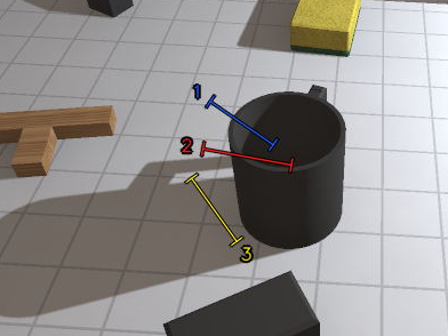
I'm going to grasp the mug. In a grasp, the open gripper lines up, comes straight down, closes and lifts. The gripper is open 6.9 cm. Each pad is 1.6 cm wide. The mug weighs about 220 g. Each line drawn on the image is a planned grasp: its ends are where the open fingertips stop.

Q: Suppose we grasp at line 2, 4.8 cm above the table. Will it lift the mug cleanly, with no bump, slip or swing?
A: Yes
